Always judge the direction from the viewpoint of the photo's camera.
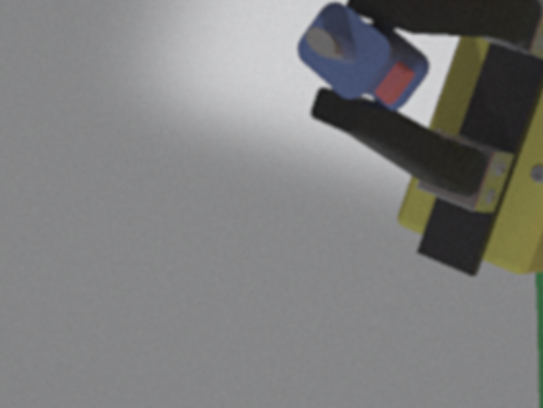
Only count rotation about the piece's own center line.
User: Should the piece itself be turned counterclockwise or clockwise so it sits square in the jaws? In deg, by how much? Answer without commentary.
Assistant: 19.0° counterclockwise
